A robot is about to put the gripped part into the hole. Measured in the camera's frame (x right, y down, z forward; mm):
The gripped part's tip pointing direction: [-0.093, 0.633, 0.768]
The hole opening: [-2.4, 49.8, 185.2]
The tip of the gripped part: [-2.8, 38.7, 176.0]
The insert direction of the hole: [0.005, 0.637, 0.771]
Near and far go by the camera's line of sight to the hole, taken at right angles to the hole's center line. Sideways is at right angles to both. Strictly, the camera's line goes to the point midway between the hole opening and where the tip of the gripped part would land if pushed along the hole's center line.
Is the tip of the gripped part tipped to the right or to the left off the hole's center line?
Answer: left
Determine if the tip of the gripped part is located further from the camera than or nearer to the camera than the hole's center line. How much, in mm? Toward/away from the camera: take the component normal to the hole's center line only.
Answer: 3 mm further
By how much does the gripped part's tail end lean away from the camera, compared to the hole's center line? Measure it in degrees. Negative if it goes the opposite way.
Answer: -0.3
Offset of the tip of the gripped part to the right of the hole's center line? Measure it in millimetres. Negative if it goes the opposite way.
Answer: 0
